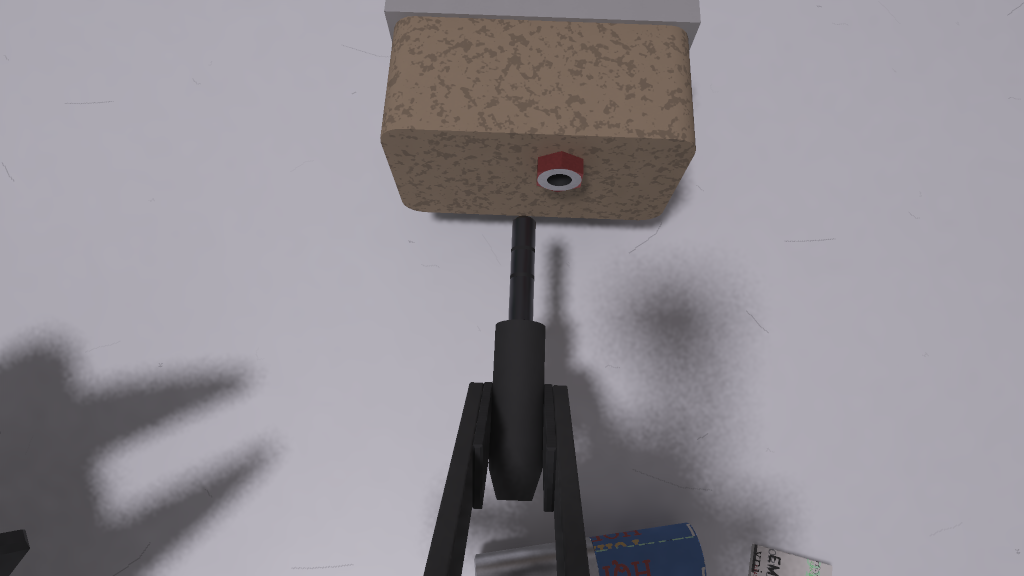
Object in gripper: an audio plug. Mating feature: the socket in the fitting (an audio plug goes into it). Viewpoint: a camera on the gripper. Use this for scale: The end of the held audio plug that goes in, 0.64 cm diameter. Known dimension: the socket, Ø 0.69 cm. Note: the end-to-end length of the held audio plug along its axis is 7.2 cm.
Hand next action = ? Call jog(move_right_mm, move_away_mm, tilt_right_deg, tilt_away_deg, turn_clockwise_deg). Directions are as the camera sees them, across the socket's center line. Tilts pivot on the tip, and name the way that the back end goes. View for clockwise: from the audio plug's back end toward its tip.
jog(9.4, 1.5, 0, 0, 0)
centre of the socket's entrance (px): [559, 180]
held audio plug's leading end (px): [524, 219]
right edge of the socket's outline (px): [571, 180]
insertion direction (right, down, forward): [0.04, -0.95, 0.32]
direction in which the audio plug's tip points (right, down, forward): [0.04, -0.95, 0.32]
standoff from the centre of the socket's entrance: 12.9 mm
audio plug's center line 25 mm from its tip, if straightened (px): [521, 307]
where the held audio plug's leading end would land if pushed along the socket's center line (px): [525, 176]
